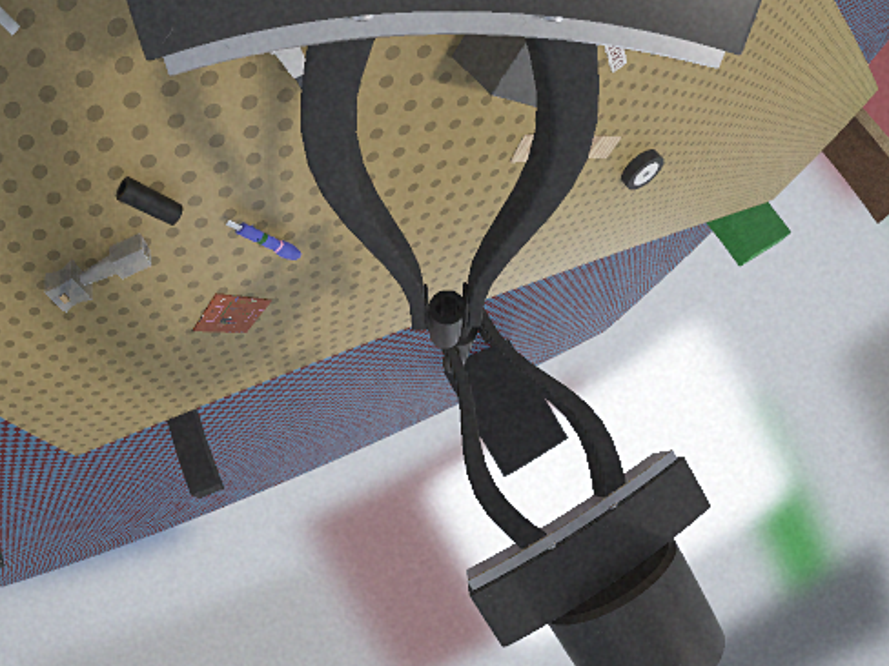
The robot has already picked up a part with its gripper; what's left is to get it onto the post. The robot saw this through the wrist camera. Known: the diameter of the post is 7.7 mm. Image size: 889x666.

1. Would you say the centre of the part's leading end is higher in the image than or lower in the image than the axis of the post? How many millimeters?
9.5 mm lower
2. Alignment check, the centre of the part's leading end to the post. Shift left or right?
Right
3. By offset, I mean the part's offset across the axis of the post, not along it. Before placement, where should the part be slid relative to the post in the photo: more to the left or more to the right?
It should be slid more to the right.
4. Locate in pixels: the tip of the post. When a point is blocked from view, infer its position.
(464,323)
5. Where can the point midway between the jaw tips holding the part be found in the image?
(446,320)
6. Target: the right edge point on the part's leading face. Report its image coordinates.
(459,334)
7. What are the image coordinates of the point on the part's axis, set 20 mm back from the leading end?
(445,321)
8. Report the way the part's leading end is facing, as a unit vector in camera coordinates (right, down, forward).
[-0.07, 0.25, 0.96]
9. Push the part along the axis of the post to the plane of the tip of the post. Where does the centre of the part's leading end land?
(443,342)
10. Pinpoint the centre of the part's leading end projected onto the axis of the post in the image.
(466,314)
